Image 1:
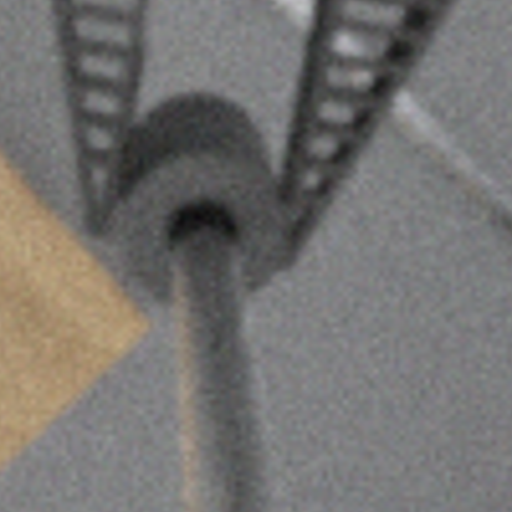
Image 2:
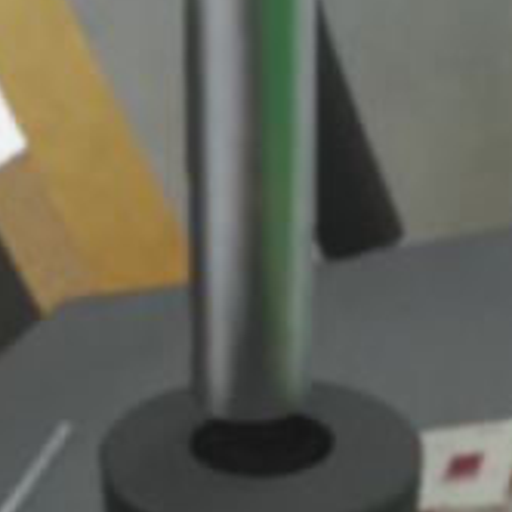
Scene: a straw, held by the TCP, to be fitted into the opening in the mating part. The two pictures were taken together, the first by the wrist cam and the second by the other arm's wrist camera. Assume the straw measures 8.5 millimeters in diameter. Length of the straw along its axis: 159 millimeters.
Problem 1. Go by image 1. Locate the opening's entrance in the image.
[203, 234]
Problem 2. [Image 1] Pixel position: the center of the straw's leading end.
[204, 258]
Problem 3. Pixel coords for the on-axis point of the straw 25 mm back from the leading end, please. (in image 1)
[212, 319]
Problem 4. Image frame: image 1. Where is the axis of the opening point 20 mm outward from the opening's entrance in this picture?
[207, 285]
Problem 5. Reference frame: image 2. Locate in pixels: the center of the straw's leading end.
[249, 392]
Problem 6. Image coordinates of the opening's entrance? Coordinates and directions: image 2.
[261, 440]
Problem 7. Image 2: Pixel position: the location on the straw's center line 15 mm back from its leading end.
[250, 191]
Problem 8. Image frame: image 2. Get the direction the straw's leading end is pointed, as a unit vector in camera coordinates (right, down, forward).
[0.03, 0.98, 0.17]
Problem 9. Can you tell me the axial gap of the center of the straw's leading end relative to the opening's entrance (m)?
0.0027
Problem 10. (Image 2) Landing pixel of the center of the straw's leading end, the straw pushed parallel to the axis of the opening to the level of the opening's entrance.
[249, 425]
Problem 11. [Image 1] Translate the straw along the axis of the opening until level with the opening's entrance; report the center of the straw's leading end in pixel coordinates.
[204, 252]
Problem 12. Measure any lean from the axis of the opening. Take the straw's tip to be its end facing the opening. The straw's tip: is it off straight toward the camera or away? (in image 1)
Away, by 3°.
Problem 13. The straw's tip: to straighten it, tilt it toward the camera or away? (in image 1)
Toward, by 3°.
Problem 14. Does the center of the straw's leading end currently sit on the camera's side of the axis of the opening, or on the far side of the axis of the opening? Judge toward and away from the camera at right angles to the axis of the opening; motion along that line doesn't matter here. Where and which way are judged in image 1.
far side
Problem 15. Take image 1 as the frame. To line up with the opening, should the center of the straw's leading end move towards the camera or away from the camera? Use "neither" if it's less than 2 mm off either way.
towards
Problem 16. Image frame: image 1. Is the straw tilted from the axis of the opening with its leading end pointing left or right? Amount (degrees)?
0°
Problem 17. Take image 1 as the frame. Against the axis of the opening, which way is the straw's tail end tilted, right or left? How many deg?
0°
